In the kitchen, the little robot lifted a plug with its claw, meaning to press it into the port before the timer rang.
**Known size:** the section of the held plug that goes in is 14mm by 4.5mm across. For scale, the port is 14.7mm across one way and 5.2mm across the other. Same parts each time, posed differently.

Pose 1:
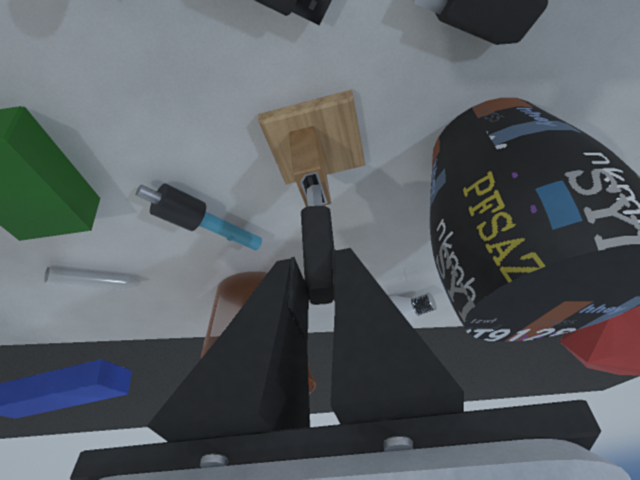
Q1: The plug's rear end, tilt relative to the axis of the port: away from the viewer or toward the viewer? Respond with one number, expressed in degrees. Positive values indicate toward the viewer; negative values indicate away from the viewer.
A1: -5
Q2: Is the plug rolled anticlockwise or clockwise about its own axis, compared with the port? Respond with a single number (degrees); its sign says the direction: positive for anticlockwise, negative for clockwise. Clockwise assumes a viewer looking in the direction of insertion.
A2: -12

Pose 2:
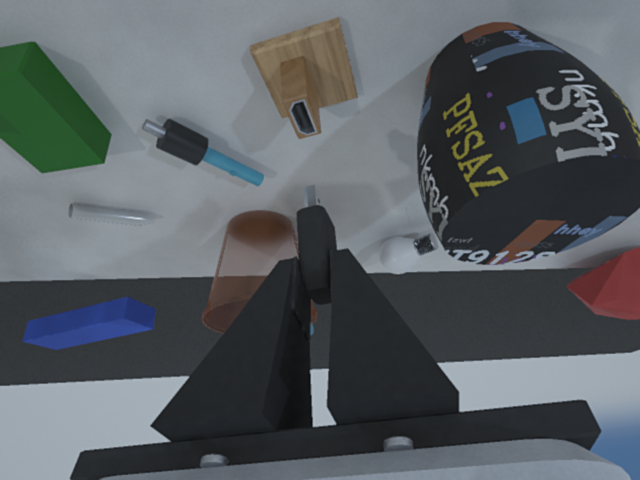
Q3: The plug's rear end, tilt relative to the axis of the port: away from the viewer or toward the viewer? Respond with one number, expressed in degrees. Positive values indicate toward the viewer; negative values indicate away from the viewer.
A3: 0
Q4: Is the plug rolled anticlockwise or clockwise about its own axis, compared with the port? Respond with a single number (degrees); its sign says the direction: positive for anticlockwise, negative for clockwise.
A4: 1

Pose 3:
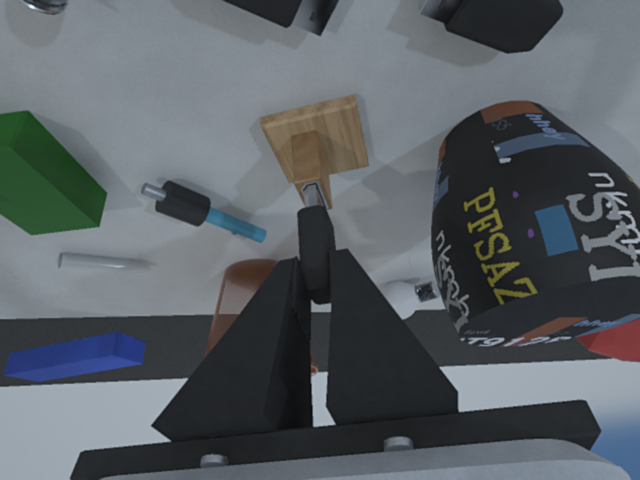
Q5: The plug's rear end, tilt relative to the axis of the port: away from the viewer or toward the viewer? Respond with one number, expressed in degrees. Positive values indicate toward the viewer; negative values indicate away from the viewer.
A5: 0
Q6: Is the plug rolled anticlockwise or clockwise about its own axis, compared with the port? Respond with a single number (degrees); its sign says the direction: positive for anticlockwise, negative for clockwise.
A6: 0

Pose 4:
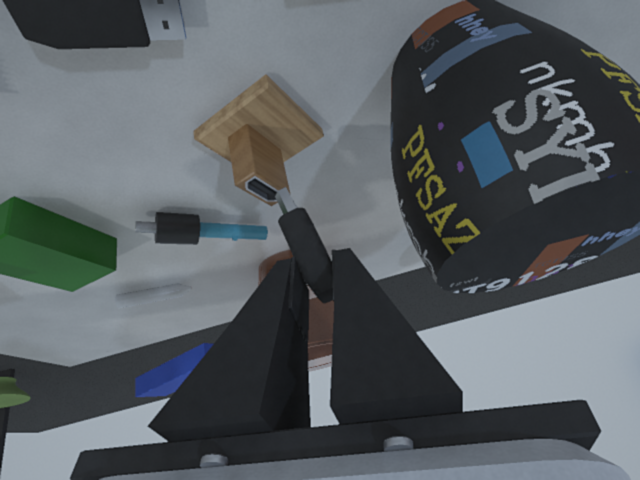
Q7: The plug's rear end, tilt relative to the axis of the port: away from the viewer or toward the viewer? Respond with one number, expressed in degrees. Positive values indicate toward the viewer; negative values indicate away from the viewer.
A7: -3
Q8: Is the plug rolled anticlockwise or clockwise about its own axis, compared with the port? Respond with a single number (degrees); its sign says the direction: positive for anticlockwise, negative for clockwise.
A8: -20

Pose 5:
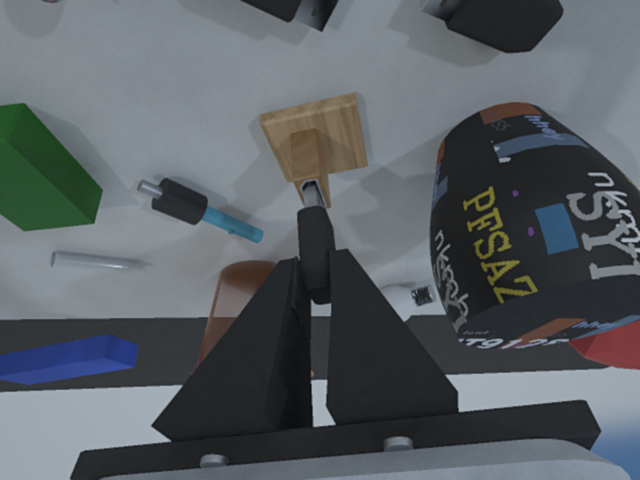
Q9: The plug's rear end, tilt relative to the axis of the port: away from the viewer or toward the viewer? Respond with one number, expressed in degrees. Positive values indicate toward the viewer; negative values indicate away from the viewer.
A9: 0
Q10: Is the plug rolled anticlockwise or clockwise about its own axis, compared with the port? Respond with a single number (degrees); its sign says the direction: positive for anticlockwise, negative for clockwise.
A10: 1
